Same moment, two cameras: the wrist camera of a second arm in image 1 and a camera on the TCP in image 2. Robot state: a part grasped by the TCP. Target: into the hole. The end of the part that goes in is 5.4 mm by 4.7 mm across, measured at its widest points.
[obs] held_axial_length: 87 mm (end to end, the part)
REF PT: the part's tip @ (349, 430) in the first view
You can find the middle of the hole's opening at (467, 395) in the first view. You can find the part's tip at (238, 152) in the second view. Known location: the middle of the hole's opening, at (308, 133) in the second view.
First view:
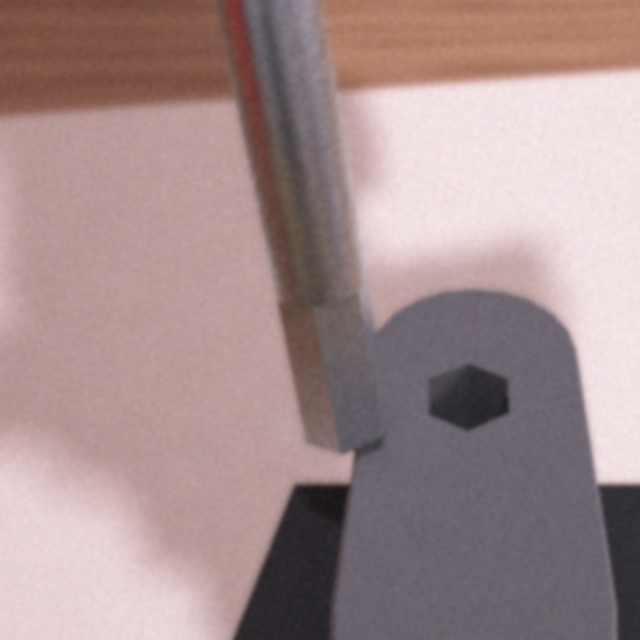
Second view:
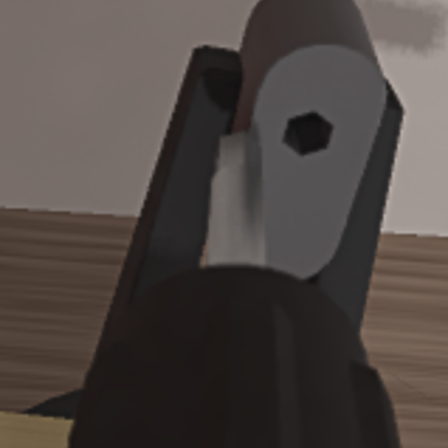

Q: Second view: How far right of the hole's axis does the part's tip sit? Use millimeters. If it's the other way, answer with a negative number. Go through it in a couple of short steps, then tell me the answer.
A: Tip at (238, 152), hole at (308, 133)
Gap along the axis ≈ 0.5 mm
Pushed straight in, it lands at (237, 149)
Its miss has a component of 72.0 px left
Scale that way ≈ 9.0 px/mm
Offset = 72.0 / 9.0 = 8.0 mm
Answer: -8.0

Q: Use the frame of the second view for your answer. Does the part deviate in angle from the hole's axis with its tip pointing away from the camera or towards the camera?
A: Away

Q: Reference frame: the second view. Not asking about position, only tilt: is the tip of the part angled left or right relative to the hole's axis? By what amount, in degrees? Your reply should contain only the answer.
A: 2° right

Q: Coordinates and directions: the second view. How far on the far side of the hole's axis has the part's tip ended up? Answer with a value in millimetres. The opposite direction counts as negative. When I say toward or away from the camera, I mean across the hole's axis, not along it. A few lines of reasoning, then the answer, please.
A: The second view: tip at (238, 152), hole at (308, 133)
The first view: tip at (349, 430), hole at (467, 395)
Let g be the gap along the axis, d the offset away from the second view's camera, and s the offset to the right in the second view
s ≈ -8.0 mm
In the second view it looks 0.3 mm out along the axis: 0.54 g + 0.84 d + 0.05 s = 0.3
In the first view it looks -2.0 mm out along the axis: 0.72 g - 0.64 d + 0.26 s = -2.0
Solving: g = 0.5 mm, d = 0.5 mm
Answer: 0.5
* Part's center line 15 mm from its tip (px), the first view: (306, 203)
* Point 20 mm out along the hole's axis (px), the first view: (466, 119)
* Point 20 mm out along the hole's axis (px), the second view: (332, 242)
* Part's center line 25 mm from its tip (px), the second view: (236, 253)
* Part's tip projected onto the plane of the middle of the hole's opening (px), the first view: (349, 436)

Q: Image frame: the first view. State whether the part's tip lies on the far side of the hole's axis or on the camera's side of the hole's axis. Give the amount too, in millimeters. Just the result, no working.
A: 2.8 mm to the camera's side

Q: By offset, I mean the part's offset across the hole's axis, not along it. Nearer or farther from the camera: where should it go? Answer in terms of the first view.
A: farther

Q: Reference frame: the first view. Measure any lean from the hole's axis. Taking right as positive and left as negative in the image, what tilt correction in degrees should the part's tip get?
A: -6°
